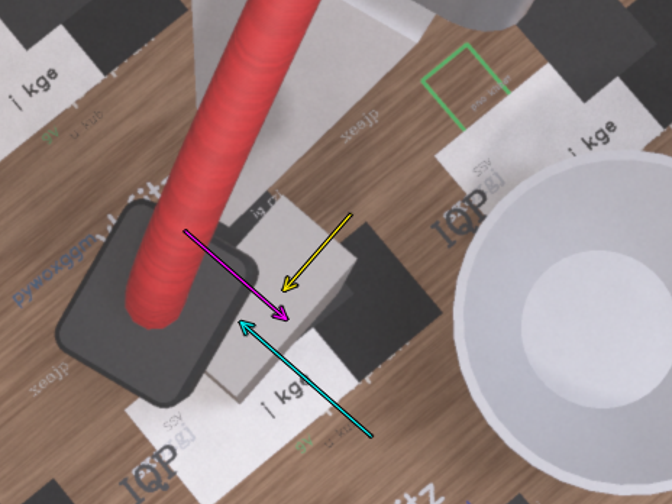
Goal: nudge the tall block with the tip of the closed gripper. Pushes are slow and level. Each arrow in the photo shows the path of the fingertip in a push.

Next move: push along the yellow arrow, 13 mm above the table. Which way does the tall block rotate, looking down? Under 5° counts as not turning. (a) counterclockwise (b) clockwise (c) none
c
